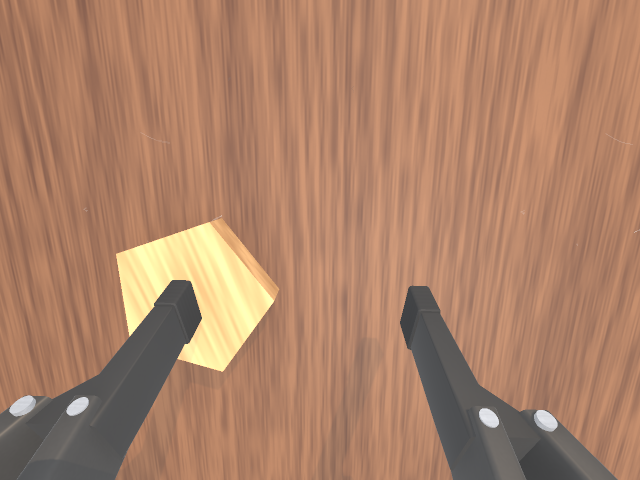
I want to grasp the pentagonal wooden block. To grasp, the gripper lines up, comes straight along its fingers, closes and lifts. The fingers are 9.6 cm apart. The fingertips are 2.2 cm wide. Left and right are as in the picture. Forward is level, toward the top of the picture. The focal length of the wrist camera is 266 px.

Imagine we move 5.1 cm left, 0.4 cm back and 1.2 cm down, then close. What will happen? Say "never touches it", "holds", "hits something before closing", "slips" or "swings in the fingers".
holds

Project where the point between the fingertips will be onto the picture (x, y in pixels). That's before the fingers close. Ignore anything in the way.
[202, 299]
